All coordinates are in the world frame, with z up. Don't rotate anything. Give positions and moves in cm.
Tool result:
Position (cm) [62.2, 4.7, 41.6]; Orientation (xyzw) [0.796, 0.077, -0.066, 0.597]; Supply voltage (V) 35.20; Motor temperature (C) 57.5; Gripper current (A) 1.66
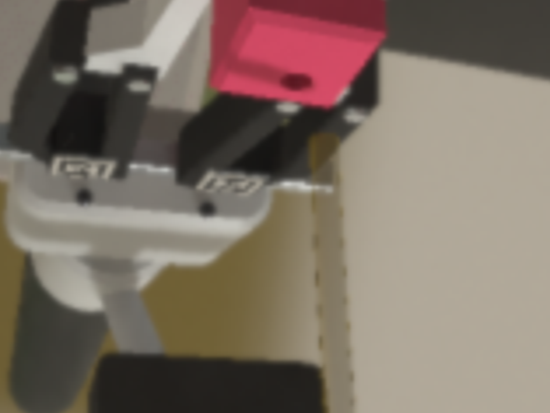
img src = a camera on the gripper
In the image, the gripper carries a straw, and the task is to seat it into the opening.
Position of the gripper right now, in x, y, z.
[62.2, 4.7, 41.6]

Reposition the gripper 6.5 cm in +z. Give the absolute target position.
[62.2, 4.7, 48.1]

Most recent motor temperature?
57.5 C
